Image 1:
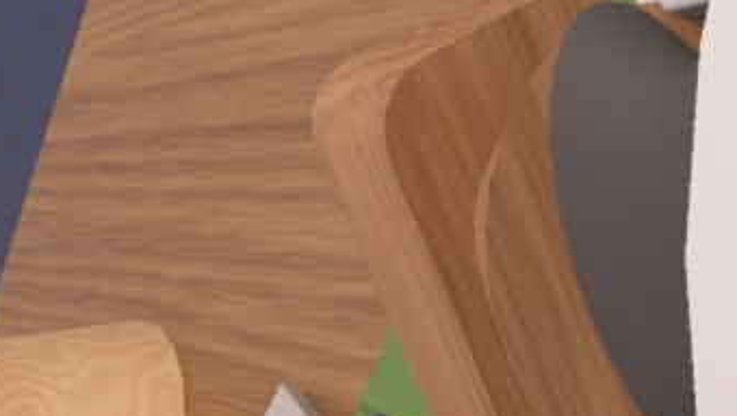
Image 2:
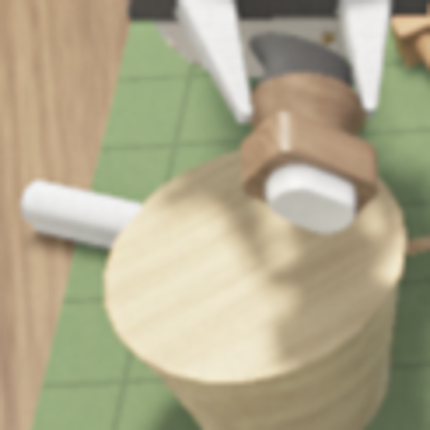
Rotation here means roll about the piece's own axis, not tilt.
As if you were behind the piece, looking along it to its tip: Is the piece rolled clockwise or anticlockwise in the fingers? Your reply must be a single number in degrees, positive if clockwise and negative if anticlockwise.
-28
